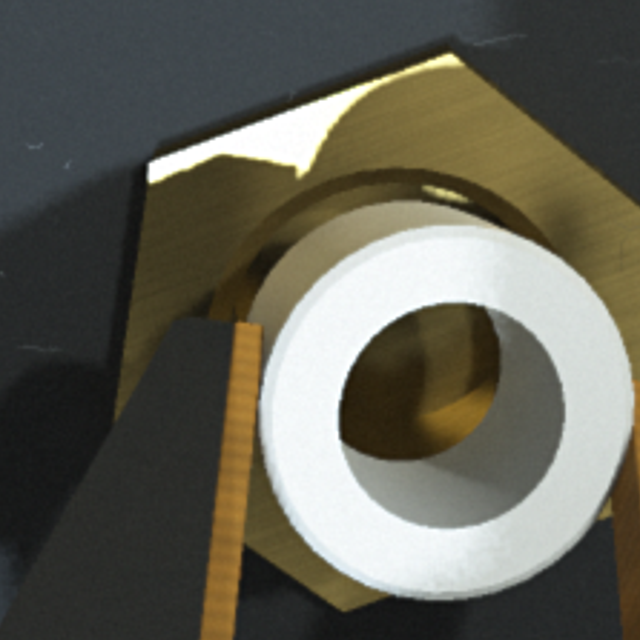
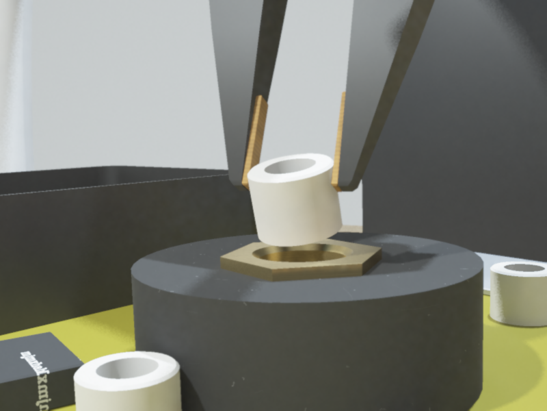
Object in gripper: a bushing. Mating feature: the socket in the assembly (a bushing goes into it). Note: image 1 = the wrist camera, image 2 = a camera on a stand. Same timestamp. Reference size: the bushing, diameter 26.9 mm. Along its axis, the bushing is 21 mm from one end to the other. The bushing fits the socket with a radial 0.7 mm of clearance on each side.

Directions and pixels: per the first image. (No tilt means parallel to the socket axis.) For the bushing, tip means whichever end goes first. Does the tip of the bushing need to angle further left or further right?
Further right
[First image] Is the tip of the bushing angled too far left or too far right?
Too far left
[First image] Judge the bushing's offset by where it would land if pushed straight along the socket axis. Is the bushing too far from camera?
No
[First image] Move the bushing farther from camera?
Yes
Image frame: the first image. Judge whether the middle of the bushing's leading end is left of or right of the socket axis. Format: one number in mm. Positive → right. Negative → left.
0.5
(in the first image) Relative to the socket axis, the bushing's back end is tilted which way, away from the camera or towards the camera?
Towards
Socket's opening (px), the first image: [394, 346]
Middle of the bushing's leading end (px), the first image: [404, 364]
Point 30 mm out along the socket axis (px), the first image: [424, 511]
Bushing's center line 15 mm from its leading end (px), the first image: [437, 399]
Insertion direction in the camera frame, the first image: [-0.09, -0.29, 0.95]
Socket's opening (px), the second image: [302, 252]
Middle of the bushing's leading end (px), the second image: [300, 229]
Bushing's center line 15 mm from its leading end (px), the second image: [293, 184]
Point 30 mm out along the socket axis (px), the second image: [300, 158]
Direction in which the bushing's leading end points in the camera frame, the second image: [0.16, 0.94, 0.31]
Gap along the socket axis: 7.7 mm
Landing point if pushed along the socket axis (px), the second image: [300, 253]
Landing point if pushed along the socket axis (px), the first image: [397, 329]
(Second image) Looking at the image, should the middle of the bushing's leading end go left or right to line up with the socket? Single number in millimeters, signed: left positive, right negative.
-0.5
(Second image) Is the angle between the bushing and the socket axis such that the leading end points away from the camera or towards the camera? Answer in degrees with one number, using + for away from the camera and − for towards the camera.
12
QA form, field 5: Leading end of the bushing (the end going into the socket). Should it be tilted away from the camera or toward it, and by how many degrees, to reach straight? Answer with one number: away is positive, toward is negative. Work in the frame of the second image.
-12°
